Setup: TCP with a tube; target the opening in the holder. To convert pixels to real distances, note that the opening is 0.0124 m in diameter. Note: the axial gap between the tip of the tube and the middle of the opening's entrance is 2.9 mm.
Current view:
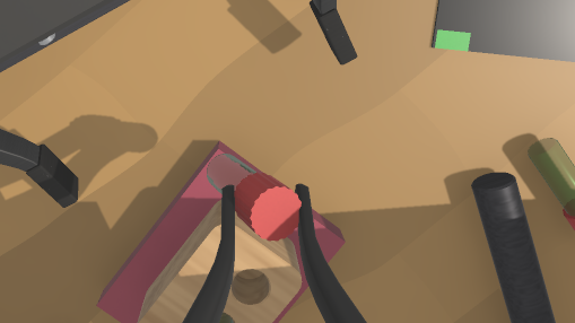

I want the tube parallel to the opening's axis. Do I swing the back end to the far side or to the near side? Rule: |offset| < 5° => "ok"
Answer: ok
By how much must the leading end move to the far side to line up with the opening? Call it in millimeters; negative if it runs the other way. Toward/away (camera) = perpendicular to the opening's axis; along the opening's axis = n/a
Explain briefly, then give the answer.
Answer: Leading end at (222, 170), opening at (250, 287)
Gap along the axis ≈ 2.9 mm
Pushed straight in, it lands at (223, 167)
Its miss has a component of 120.2 px to the near side
Scale that way ≈ 2.98 px/mm
Offset = 120.2 / 2.98 = 40.3 mm
Final answer: 40.3
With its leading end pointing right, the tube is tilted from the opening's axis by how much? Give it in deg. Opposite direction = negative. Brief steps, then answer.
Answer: Leading end at (222, 170)
30 mm back along its center line: (259, 200)
If it were straight, that would be at (220, 205)
The difference has a component of 39.8 px right
At about 3.85 px/mm, that's 39.8 / 3.85 = 10.3 mm
Its back end leans asin(10.3 / 30) = 20° that way, so its leading end points left
Final answer: -20
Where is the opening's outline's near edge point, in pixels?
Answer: (250, 270)
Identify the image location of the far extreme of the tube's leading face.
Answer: (223, 186)
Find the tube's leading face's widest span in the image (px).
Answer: 33 px
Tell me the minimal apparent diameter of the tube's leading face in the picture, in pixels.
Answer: 29 px
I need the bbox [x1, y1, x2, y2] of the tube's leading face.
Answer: [207, 154, 238, 186]
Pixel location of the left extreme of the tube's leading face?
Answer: (207, 172)
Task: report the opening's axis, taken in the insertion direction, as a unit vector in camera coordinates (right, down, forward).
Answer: [0.00, -0.16, 0.99]
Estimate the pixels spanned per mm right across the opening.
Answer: 3.1
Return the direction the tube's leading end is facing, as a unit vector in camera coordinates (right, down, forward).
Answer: [-0.34, -0.13, 0.93]
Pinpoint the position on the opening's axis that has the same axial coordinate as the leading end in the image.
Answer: (250, 292)
